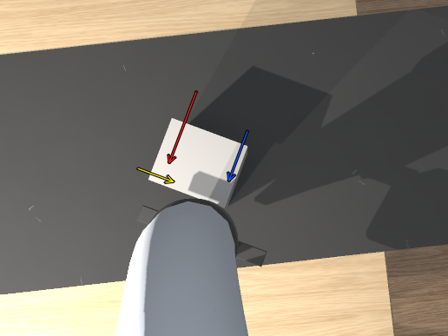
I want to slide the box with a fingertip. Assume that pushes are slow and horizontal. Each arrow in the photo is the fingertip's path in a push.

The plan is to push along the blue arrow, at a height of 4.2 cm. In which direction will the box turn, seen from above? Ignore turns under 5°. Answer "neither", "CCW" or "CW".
CW
